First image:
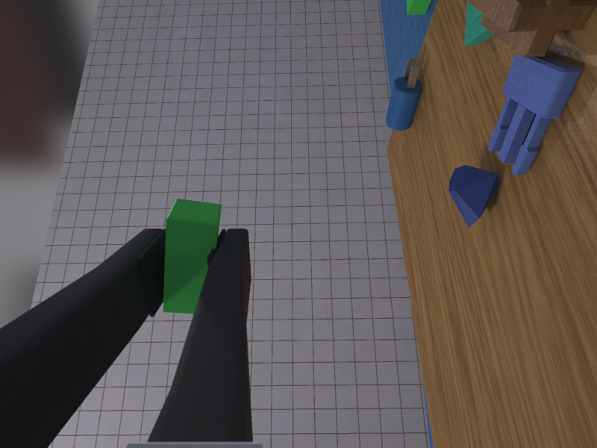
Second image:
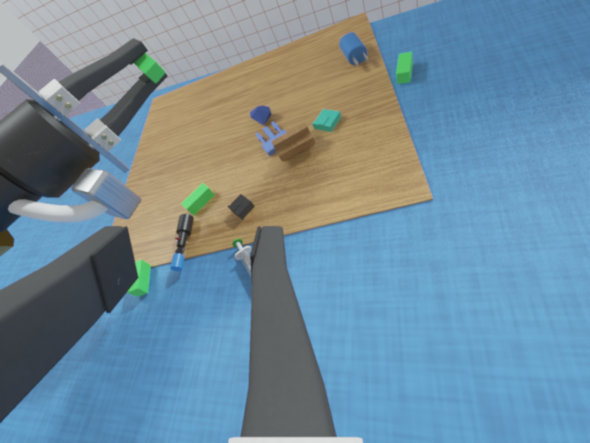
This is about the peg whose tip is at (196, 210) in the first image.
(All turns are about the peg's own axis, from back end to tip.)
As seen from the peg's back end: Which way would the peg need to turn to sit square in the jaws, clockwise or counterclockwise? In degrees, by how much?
counterclockwise, 8°
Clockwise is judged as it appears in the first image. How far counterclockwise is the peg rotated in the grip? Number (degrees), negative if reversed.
8
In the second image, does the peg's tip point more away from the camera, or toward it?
toward
